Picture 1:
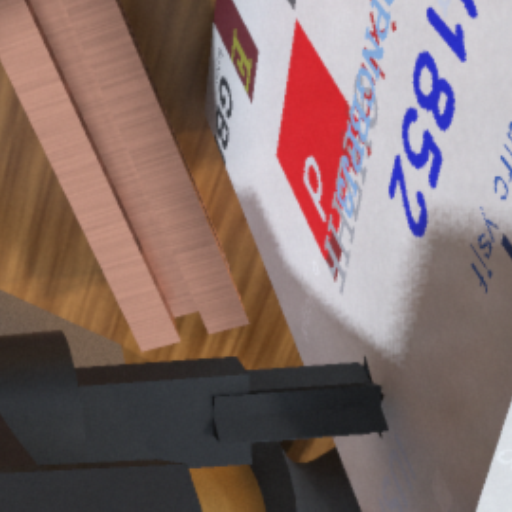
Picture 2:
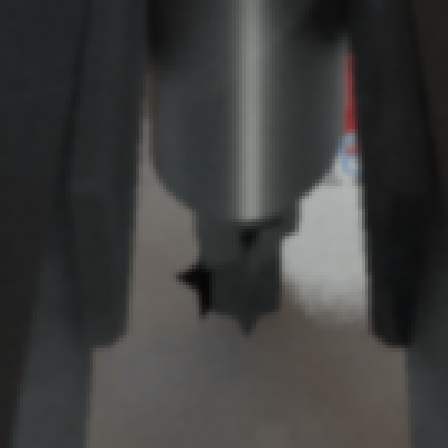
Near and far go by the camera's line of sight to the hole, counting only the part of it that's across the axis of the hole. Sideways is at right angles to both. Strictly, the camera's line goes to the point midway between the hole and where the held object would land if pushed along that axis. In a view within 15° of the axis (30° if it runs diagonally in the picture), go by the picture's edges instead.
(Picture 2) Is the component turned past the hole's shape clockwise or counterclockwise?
counterclockwise
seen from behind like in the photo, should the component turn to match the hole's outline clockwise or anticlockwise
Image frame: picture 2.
clockwise
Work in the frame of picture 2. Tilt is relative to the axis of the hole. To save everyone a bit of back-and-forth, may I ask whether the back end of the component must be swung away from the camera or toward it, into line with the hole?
Away
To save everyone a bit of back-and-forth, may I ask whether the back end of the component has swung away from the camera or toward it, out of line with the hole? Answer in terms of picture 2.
Toward
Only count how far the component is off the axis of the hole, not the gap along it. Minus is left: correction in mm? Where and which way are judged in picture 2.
-2.6 mm
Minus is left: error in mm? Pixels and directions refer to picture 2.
2.6 mm
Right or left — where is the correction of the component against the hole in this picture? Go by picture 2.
Left
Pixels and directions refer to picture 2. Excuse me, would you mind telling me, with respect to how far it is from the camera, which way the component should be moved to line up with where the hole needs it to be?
Farther from the camera
